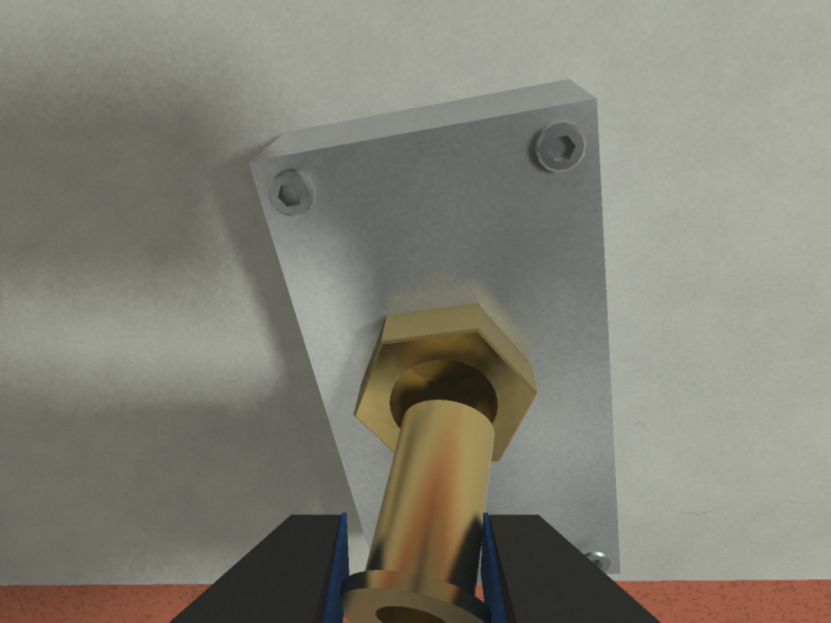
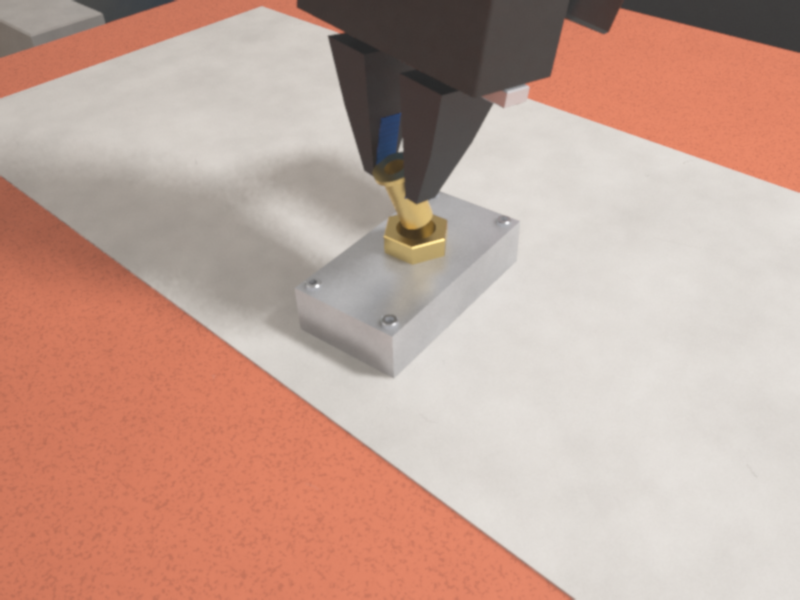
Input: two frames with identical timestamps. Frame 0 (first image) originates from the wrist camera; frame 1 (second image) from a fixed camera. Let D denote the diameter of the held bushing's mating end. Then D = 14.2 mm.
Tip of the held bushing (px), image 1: [448, 428]
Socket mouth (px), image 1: [443, 405]
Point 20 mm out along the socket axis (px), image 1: [440, 496]
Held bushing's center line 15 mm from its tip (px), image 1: [431, 520]
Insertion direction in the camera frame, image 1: [0.06, -0.46, 0.89]
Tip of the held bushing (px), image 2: [416, 217]
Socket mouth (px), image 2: [416, 227]
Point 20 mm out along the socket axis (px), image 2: [415, 187]
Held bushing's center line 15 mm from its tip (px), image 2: [405, 191]
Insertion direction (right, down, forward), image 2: [0.02, 0.77, 0.64]
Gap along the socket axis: 6 mm
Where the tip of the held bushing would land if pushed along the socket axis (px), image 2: [417, 228]
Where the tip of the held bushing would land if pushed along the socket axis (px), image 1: [448, 406]
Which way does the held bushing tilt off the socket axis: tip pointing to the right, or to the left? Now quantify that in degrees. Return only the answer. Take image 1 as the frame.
Right, 8°
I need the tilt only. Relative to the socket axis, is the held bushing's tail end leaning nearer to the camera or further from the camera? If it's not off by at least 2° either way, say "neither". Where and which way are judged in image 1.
Further
